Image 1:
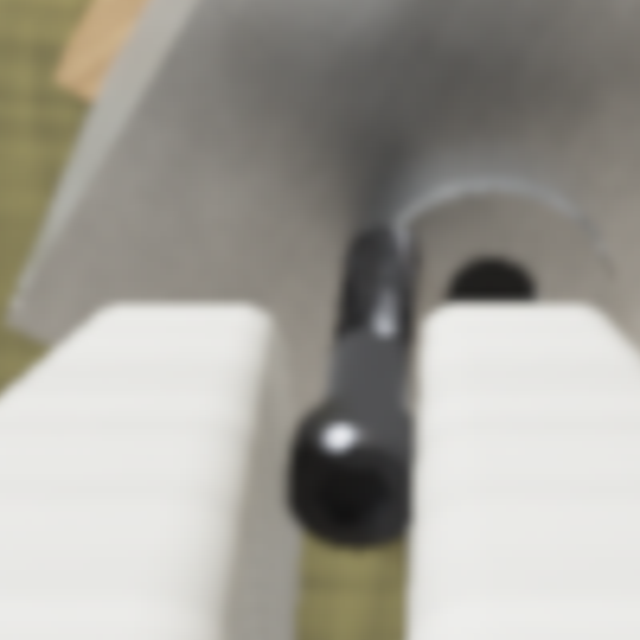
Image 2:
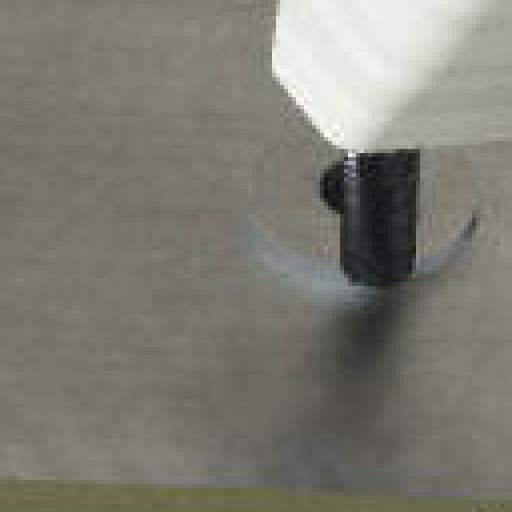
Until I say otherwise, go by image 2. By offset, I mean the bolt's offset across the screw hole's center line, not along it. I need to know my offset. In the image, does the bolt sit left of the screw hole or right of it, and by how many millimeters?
Right of it, 0.9 mm
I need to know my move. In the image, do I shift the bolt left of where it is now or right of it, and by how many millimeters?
Left of it, 0.9 mm
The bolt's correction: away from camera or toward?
Away from the camera.
